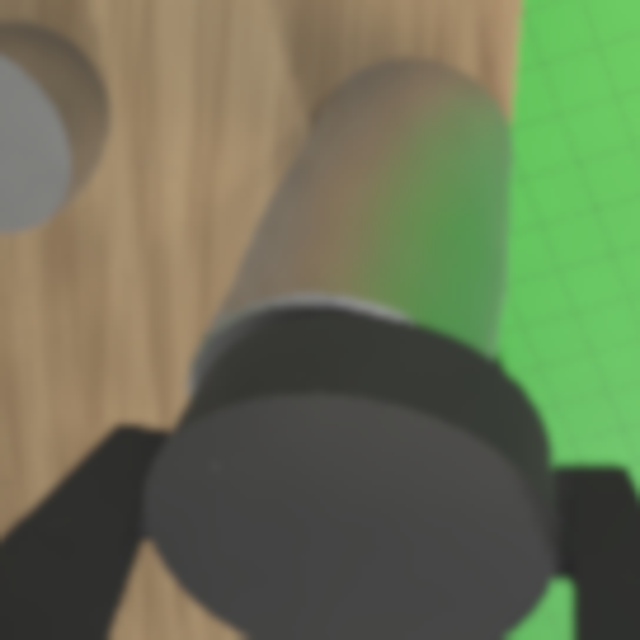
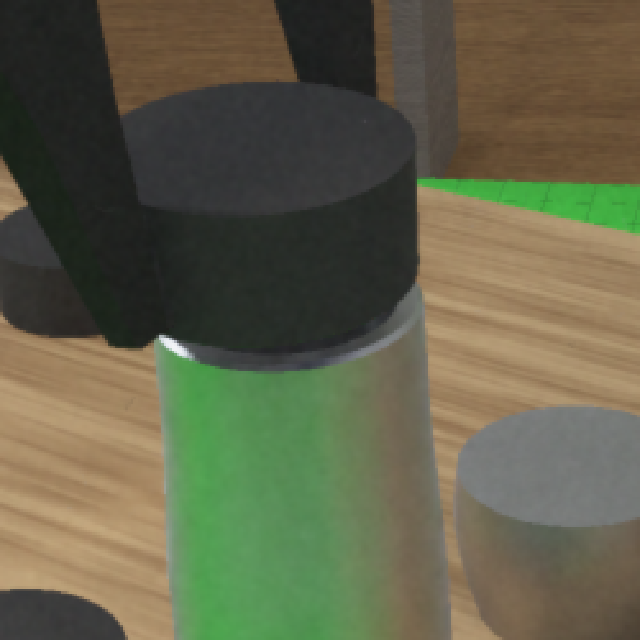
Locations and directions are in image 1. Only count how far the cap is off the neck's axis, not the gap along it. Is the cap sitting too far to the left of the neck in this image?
No

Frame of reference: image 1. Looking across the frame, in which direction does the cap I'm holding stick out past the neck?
To the right.

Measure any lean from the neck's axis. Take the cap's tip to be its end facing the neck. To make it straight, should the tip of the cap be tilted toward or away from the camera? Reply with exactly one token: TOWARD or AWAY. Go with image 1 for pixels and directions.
TOWARD
